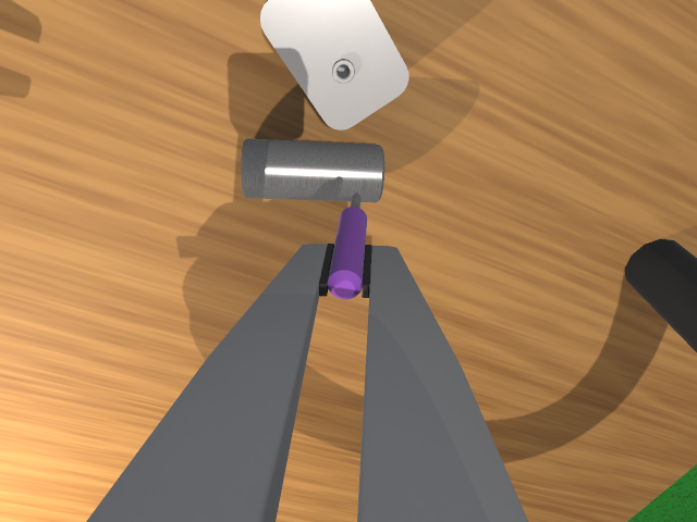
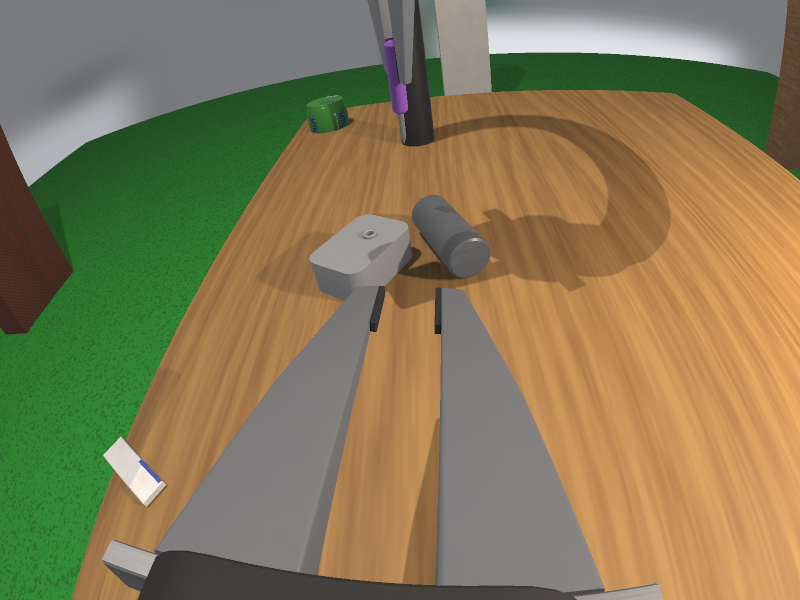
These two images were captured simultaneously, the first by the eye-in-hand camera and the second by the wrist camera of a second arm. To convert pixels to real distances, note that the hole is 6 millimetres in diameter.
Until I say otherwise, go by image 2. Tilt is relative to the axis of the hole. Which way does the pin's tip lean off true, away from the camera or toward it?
Away
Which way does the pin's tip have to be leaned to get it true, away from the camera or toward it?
Toward
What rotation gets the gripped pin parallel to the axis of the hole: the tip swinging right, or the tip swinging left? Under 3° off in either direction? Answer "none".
none
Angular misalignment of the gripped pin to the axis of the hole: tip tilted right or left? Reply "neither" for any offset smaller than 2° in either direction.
neither
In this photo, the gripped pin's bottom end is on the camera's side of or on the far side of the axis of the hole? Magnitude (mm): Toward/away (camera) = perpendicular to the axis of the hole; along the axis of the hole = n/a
far side, 11.4 mm
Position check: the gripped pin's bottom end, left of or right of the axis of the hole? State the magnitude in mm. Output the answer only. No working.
right, 33.7 mm
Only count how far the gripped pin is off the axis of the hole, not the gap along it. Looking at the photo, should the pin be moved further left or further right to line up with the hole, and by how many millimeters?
Further left, 33.7 mm
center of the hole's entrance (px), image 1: (343, 71)
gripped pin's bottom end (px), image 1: (357, 192)
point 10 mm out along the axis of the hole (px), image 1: (345, 76)
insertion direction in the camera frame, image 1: [-0.08, -0.53, 0.85]
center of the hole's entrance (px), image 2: (369, 232)
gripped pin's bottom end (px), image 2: (404, 143)
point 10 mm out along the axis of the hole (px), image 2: (366, 220)
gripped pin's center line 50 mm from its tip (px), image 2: (395, 73)
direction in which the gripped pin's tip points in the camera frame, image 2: [0.09, 0.64, 0.76]
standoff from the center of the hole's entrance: 57.5 mm
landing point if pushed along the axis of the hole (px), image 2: (414, 216)
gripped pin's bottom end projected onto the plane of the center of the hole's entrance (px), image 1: (345, 145)
